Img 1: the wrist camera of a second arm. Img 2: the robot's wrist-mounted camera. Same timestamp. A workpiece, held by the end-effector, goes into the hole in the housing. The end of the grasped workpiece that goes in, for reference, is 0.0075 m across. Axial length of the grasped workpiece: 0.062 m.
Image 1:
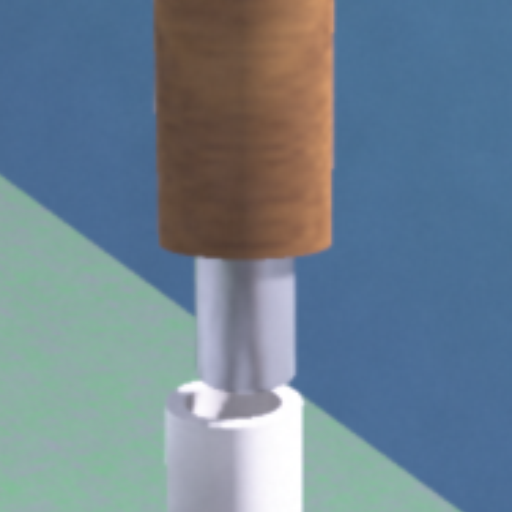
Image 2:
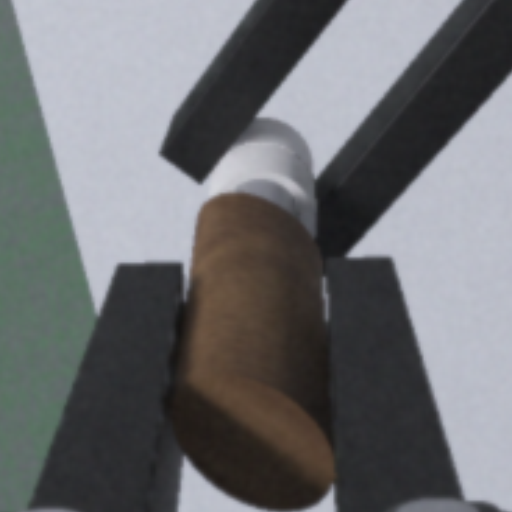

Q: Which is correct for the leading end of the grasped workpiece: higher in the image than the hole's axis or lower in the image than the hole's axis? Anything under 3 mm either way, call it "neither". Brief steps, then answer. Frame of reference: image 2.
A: Tip at (260, 216), hole at (261, 225)
Gap along the axis ≈ 2.6 mm
Pushed straight in, it lands at (260, 209)
Its miss has a component of 15.8 px up in the image
Scale that way ≈ 10.16 px/mm
Offset = 15.8 / 10.16 = 1.6 mm
Final answer: neither
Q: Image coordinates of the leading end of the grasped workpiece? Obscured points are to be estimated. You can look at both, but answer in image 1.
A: (245, 376)
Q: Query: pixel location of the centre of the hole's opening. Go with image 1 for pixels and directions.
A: (233, 402)
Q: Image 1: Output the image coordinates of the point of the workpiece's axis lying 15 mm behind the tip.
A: (244, 186)
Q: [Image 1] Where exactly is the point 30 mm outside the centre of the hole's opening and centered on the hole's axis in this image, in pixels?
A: (230, 14)
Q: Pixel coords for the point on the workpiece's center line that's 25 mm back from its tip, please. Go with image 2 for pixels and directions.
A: (258, 292)
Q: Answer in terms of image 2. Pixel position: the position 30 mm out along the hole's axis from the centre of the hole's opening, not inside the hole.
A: (258, 319)
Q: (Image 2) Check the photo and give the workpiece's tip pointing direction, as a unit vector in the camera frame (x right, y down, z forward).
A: [-0.02, -0.29, 0.96]
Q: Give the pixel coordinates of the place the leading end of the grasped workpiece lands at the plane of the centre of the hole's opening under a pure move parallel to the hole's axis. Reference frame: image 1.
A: (245, 407)
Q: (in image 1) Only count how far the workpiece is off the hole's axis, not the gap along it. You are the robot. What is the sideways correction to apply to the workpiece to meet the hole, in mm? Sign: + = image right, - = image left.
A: -1.0 mm
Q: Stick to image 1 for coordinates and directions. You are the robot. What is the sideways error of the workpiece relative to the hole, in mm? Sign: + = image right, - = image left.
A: +1.0 mm
